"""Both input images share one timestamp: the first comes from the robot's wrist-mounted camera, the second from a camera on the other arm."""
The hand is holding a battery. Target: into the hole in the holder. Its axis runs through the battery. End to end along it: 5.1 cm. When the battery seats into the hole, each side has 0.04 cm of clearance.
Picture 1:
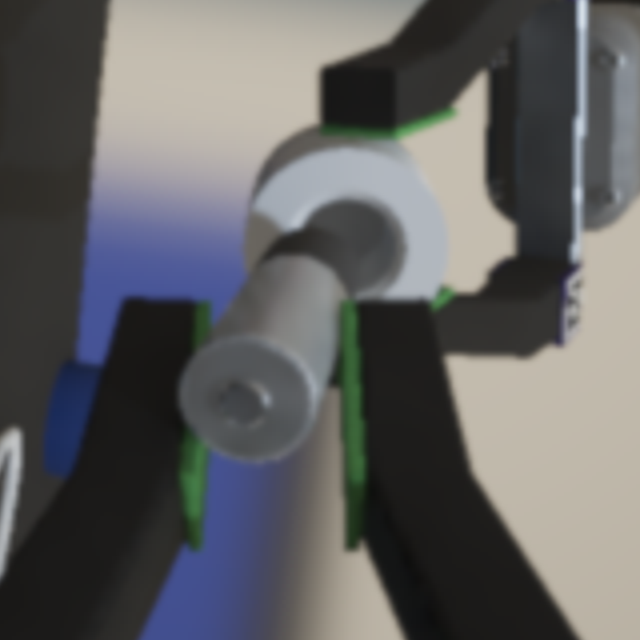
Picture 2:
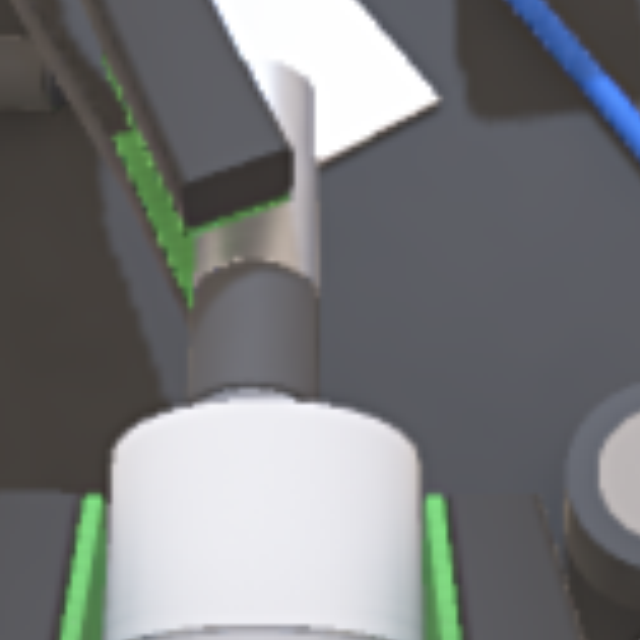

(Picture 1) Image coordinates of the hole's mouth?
x=346, y=249

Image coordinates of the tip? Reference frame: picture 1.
x=310, y=274

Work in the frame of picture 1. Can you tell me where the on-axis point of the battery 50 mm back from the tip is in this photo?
x=246, y=400

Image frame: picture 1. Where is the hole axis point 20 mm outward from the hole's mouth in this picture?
x=351, y=287

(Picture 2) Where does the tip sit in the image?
x=251, y=422

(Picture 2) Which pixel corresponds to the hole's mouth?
x=265, y=466

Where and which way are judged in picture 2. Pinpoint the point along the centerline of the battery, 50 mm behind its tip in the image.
x=262, y=96

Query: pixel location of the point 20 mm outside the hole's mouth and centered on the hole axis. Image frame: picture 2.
x=267, y=297

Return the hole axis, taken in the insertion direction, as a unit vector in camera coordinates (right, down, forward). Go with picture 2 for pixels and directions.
[0.00, 0.78, -0.63]

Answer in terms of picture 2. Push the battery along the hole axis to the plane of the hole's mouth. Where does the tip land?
x=250, y=487

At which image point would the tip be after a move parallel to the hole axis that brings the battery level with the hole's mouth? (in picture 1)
x=310, y=260

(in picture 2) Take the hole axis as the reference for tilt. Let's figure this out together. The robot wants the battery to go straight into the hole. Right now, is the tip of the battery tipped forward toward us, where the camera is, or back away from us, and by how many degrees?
Forward toward us, 7.9 degrees.

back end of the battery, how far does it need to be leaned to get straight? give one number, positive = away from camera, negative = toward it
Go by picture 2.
-7.9°

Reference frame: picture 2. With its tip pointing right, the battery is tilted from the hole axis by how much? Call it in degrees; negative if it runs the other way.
-0.7

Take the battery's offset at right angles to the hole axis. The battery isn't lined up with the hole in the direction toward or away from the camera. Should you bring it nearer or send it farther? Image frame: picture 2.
Nearer

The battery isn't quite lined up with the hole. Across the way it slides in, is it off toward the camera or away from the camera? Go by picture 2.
away
